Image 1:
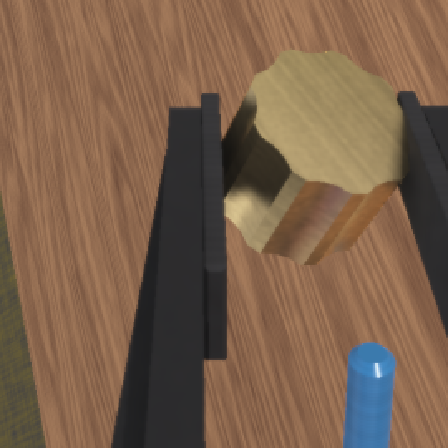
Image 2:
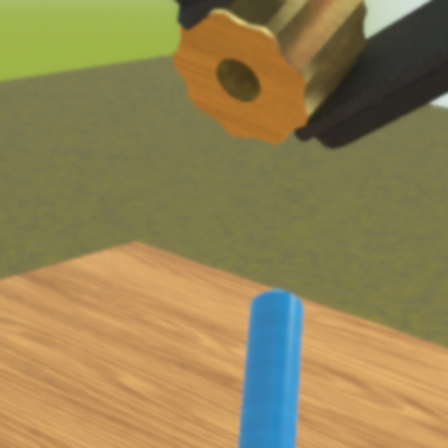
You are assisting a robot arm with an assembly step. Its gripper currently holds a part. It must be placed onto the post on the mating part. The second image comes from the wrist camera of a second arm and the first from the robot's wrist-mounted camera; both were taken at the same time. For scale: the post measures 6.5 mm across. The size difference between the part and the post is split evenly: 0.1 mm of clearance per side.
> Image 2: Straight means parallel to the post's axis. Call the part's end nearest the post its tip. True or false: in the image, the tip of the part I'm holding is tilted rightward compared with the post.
False
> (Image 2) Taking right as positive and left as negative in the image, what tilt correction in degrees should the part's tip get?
27°
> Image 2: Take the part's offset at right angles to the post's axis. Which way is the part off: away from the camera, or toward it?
toward
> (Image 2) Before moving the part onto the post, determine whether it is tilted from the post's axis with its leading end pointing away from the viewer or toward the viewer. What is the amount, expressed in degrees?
Away, 2°
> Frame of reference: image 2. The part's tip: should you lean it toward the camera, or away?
toward
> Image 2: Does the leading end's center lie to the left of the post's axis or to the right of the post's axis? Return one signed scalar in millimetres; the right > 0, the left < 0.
-7.5
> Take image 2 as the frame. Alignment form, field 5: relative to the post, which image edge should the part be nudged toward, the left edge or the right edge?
Right edge
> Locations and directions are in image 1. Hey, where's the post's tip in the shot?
(372, 352)
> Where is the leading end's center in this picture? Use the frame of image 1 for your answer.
(287, 191)
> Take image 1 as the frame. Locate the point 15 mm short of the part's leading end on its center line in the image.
(330, 123)
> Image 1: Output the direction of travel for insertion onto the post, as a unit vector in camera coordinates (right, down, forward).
[0.01, 0.93, 0.37]
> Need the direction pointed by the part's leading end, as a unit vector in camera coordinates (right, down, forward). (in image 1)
[-0.27, 0.69, 0.67]
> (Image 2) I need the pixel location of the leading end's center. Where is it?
(238, 80)
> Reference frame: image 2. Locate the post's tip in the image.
(277, 299)
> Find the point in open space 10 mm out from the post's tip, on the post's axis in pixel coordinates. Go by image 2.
(282, 239)
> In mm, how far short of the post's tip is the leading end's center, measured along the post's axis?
27.6 mm
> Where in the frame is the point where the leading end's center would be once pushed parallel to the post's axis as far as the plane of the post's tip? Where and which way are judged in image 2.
(220, 239)
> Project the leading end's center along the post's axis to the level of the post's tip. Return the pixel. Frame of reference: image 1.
(282, 360)
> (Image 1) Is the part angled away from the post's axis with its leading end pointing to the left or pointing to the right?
Left
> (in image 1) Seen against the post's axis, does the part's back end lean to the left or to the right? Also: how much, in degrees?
Right, 20°
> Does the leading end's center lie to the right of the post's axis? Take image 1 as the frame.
No
